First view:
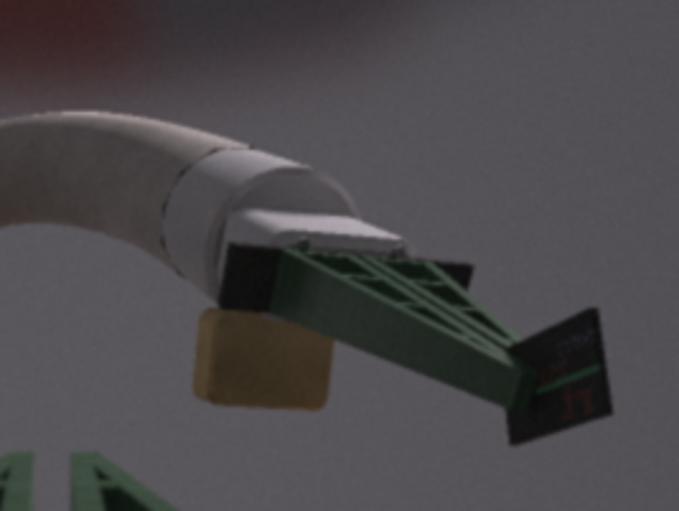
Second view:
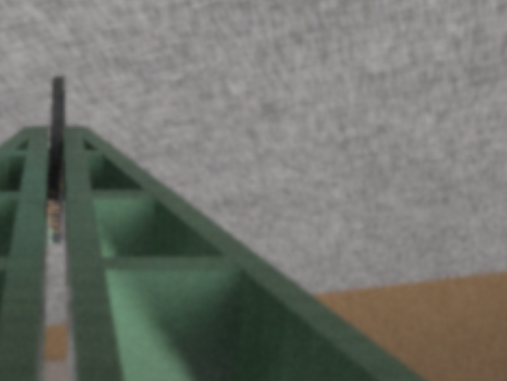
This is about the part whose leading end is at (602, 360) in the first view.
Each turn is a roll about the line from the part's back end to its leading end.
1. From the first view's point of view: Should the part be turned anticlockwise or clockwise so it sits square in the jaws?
clockwise
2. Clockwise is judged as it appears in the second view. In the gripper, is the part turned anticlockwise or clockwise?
clockwise
